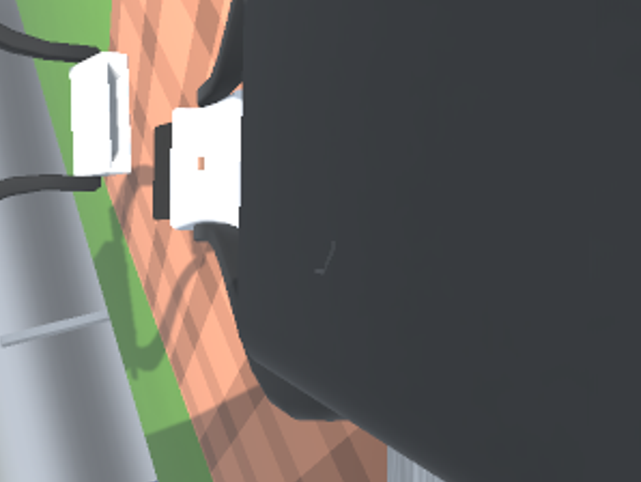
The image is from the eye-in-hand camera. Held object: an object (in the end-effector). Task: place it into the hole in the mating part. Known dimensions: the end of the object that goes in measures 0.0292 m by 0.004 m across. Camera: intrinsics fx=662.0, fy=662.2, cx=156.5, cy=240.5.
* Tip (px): (158, 173)
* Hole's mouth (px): (117, 112)
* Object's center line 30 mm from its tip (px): (214, 165)
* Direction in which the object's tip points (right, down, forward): [-0.51, -0.01, 0.86]
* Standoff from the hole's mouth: 3.3 mm
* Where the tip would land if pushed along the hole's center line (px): (153, 174)
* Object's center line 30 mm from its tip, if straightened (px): (217, 166)

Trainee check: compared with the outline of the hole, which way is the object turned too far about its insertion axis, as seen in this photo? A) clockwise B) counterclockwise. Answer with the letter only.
A

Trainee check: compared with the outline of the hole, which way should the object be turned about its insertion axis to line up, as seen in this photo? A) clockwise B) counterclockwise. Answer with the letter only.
B

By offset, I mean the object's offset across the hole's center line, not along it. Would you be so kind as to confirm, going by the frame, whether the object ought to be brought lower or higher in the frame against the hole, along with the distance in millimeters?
Higher, 21.0 mm

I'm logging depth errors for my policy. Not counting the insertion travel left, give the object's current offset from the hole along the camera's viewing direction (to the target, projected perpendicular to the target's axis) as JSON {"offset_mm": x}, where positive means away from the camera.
{"offset_mm": 7.7}

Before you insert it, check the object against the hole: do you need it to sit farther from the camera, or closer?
Closer
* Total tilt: 1.5°
